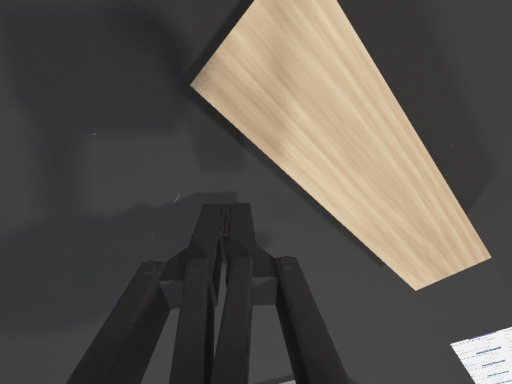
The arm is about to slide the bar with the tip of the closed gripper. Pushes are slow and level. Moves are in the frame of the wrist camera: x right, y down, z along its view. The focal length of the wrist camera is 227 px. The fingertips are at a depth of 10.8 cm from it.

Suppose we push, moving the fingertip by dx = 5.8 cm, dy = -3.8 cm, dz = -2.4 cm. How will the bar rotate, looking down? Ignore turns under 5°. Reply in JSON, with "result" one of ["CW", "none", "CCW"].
{"result": "CW"}

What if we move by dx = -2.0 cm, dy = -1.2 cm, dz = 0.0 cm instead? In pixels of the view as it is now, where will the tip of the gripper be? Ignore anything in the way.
(186, 192)

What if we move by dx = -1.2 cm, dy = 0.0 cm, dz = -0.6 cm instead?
(199, 218)

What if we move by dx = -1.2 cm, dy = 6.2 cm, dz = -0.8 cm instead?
(197, 360)
